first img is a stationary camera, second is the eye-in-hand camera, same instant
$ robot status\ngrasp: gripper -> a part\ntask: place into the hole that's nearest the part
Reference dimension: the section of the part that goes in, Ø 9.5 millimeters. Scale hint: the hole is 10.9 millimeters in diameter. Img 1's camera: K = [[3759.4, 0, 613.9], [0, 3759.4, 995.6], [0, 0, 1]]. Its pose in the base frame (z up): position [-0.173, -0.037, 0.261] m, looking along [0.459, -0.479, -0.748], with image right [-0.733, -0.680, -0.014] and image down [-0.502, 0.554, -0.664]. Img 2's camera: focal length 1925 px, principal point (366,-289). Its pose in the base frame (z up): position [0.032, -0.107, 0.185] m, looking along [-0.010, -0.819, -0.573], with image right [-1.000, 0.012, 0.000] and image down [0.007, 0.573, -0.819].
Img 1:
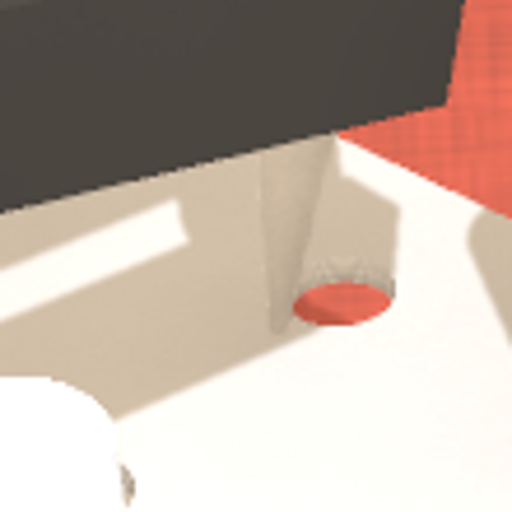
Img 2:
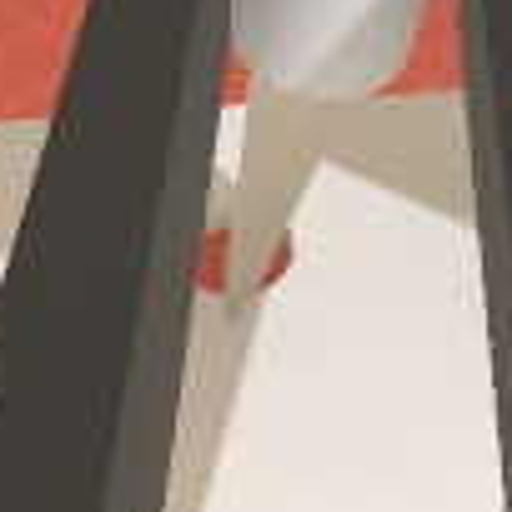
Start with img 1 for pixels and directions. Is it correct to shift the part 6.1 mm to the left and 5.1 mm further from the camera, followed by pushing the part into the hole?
No. That move goes the wrong way. Swing the part's top 8° to the left and 10° further from the camera, pivoting on its leading end. Move the part 6.1 mm to the right and 5.1 mm further from the camera. Then push it straight in.
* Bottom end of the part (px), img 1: (277,326)
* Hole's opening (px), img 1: (339,290)
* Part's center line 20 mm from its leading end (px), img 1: (291,174)
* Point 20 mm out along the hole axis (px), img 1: (324,113)
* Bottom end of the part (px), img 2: (231,316)
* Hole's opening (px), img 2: (236,249)
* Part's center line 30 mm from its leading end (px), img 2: (297,93)
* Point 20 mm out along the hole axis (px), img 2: (227,100)
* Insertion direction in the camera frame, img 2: [0.00, 0.82, 0.57]
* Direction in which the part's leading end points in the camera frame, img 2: [-0.22, 0.79, 0.57]
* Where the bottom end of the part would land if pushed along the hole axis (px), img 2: (231,319)
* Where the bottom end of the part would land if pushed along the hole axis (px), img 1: (278,329)
